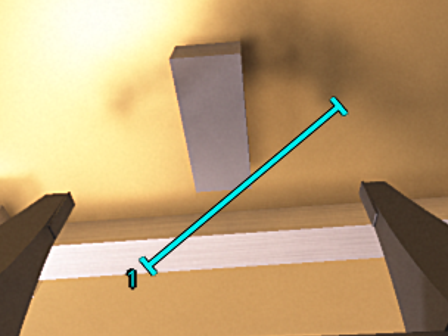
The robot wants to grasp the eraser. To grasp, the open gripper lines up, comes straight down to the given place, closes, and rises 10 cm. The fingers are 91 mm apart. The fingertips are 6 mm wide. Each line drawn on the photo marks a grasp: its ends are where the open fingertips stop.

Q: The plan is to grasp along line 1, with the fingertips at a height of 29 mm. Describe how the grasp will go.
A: The fingers miss it, and close on air.
